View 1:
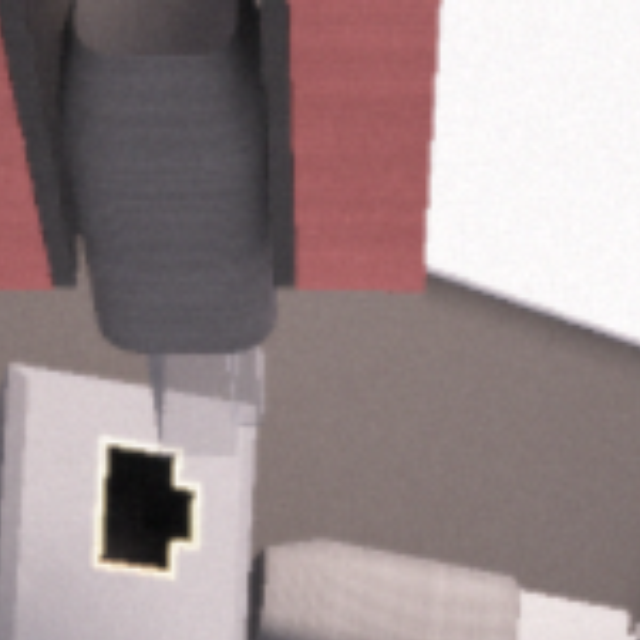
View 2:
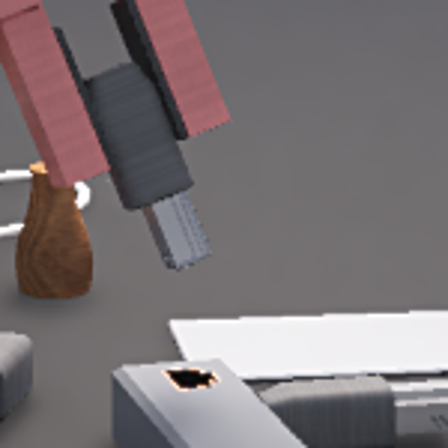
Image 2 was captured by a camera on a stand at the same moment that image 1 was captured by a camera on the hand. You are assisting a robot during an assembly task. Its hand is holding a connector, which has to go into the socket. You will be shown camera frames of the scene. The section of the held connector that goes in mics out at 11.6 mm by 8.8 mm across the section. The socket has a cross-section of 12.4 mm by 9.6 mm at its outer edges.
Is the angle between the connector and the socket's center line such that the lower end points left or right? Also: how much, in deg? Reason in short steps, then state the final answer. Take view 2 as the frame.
Lower end at (186, 263)
30 mm back along its center line: (132, 131)
If it were straight, that would be at (186, 125)
The difference has a component of 54.1 px left
At about 4.79 px/mm, that's 54.1 / 4.79 = 11.3 mm
Its top leans asin(11.3 / 30) = 22° that way, so its lower end points right
Answer: 22° right

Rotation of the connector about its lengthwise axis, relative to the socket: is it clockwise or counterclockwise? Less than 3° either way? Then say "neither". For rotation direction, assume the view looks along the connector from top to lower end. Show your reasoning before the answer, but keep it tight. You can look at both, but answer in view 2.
Across its lower end, its midline runs from (167, 271) to (204, 255)
Matched to the socket, that would run from (167, 271) to (204, 255)
So it's rolled about 0°
Answer: neither

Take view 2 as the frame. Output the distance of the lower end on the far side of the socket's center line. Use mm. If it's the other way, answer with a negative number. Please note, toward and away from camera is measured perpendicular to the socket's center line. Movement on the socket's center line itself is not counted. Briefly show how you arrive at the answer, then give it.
View 2: lower end at (186, 263), socket at (188, 378)
View 1: lower end at (200, 403), socket at (137, 507)
Let g be the gap along the axis, d the offset away from view 2's camera, and s the offset to the right in view 2
s ≈ -0.5 mm
In view 2 it looks 24.5 mm out along the axis: 0.95 g + 0.32 d = 24.5
In view 1 it looks 10.6 mm out along the axis: 0.37 g + 0.9 d + 0.23 s = 10.6
Solving: g = 25.3 mm, d = 1.5 mm
Answer: 1.5

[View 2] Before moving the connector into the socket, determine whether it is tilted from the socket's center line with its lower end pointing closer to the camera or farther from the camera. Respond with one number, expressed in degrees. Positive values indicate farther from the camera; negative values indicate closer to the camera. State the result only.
-10

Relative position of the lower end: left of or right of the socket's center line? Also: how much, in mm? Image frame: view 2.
0.5 mm left
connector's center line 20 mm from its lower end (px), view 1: (183, 244)
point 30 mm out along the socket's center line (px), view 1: (213, 402)
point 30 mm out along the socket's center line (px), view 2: (188, 244)
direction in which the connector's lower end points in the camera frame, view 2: [0.35, 0.90, 0.25]
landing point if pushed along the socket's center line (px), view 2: (186, 376)
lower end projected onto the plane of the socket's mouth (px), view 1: (138, 492)

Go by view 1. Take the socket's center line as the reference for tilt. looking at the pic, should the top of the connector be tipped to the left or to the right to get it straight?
right

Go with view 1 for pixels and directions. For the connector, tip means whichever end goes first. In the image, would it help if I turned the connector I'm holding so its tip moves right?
No
